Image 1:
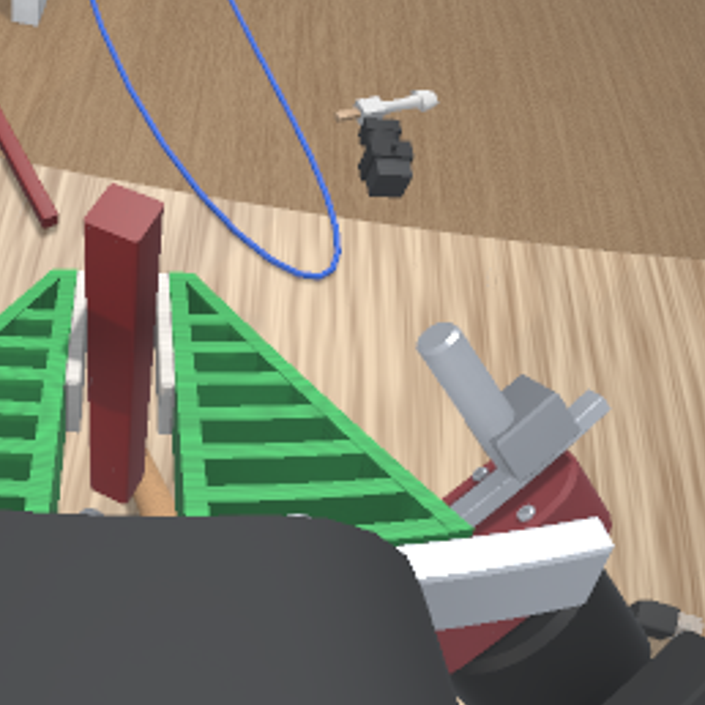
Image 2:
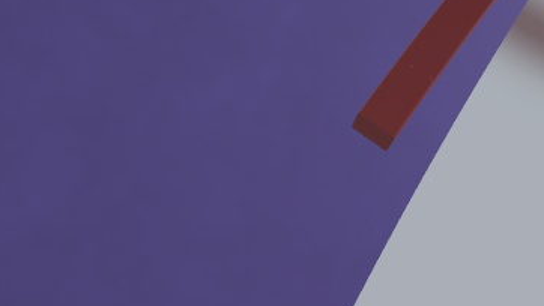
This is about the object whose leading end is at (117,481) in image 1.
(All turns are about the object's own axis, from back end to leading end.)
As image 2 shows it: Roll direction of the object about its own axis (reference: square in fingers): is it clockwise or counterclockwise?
counterclockwise

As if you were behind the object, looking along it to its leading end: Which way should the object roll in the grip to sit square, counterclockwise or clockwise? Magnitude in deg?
counterclockwise, 26.7 degrees
